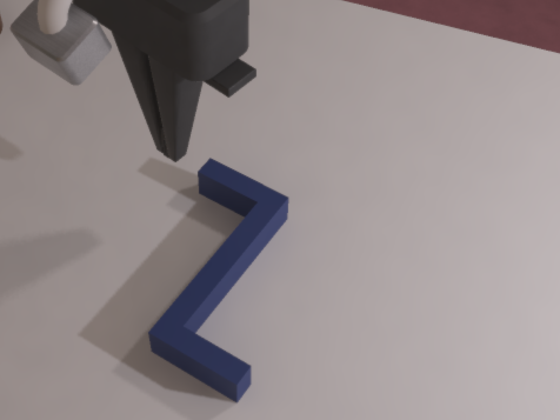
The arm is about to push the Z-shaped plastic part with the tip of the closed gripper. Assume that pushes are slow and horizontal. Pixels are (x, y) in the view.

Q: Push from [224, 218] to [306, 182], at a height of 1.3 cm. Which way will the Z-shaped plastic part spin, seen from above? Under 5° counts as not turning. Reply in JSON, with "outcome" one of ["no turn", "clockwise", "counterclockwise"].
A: {"outcome": "clockwise"}

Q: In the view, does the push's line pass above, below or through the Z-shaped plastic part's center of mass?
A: Above it

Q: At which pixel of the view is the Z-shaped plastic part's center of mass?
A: [222, 271]
